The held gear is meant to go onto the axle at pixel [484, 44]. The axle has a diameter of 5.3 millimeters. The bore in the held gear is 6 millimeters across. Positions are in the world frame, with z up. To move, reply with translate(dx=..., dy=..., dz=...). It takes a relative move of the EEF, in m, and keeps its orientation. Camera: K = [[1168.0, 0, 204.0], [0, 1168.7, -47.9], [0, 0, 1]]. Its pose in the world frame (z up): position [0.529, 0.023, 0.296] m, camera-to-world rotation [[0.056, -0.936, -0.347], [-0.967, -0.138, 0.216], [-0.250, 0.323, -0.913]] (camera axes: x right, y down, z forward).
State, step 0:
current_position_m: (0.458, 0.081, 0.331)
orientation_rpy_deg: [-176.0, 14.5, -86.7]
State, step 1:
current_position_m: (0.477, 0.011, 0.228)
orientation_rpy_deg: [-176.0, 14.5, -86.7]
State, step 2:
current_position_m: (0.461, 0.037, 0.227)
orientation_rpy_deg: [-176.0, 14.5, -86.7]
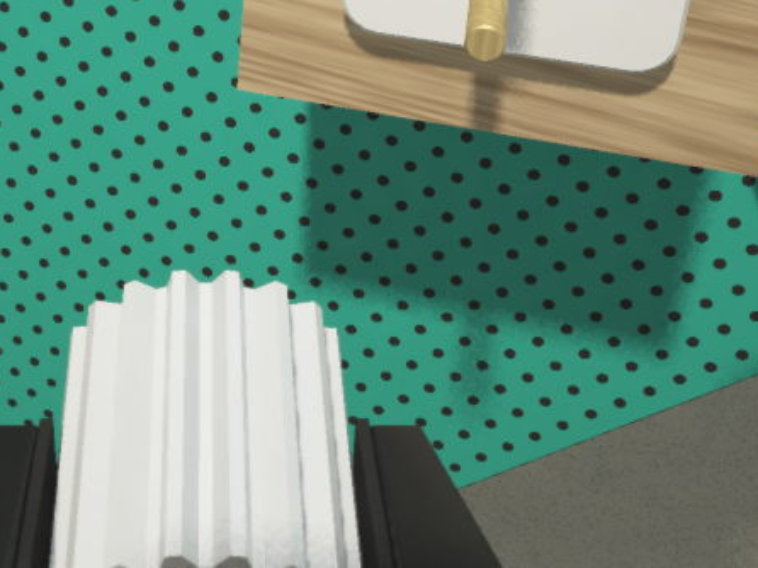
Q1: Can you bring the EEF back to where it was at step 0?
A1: translate(dx=-0.003, dy=0.044, dz=0.104)

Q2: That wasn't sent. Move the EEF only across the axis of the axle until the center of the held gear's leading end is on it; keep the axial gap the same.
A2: translate(dx=0.004, dy=-0.021, dz=0.000)

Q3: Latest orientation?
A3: [-176.0, 14.5, -86.7]
